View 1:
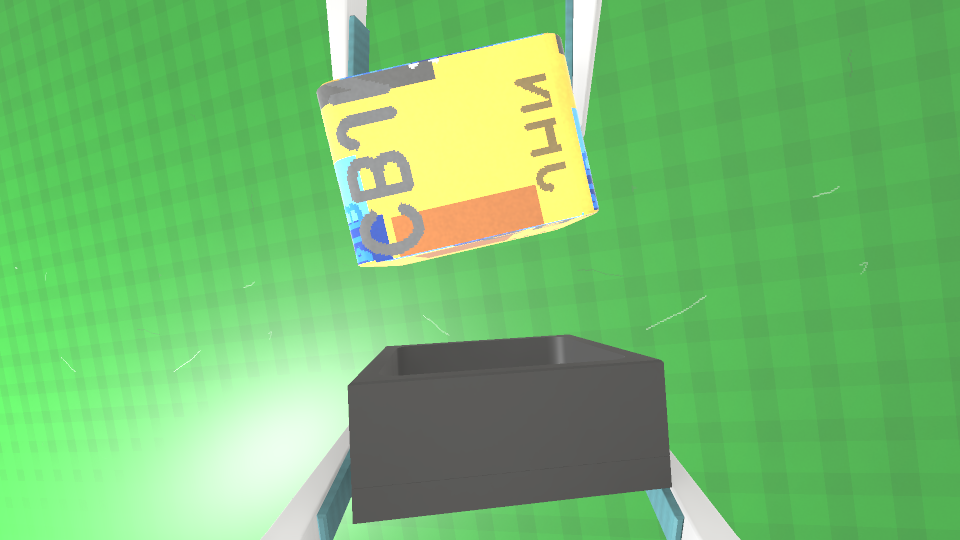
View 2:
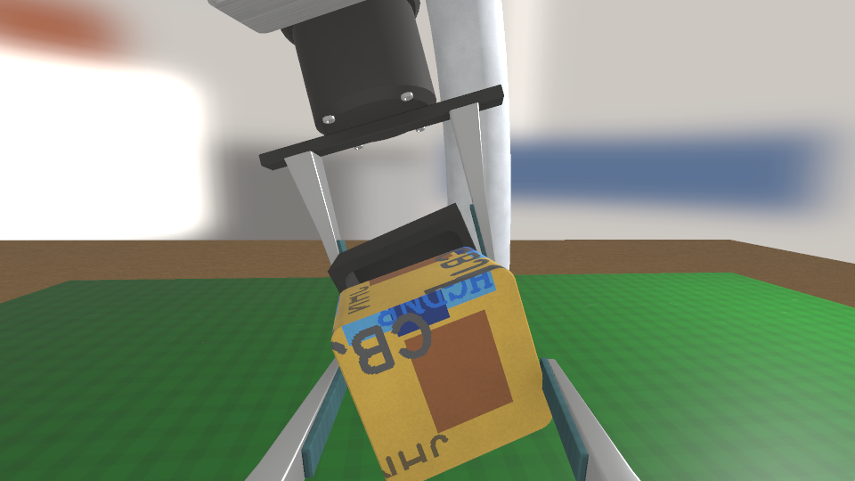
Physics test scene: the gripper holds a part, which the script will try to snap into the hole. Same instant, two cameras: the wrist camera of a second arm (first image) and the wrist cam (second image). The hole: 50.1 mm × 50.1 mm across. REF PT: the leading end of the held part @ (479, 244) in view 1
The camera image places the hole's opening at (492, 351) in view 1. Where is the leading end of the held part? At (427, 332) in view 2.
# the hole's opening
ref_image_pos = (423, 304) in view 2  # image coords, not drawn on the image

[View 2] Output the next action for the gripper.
Tilt the part's back end 9° left and 7° away from the camera, pivoting on its leading end. Twist it 7° counterclockwise, as seen from its back end. Shift the part 1.3 mm left and 1.7 mm away from the camera. Then slide it straight in.

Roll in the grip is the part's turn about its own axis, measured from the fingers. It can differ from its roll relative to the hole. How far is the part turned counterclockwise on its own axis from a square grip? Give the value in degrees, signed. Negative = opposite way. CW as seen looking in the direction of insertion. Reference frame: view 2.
18

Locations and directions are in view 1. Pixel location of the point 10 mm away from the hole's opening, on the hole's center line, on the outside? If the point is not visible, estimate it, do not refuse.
(490, 311)

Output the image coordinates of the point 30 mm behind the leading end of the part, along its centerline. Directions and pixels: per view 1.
(452, 124)

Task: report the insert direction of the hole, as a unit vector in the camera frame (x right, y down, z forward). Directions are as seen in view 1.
[0.05, 1.00, -0.04]

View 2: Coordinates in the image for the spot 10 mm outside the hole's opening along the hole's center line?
(423, 315)

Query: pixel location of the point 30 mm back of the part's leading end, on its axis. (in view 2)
(446, 372)

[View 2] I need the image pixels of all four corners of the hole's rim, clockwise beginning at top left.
(341, 276), (455, 226), (500, 330), (394, 373)

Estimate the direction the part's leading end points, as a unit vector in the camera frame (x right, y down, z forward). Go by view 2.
[-0.19, -0.16, 0.97]

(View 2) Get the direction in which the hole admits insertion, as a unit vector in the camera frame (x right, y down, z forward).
[-0.05, -0.28, 0.96]

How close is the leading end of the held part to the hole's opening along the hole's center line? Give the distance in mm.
26.7 mm

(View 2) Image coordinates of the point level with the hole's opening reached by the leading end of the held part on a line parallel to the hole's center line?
(426, 300)

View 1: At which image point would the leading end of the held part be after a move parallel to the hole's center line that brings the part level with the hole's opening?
(485, 352)
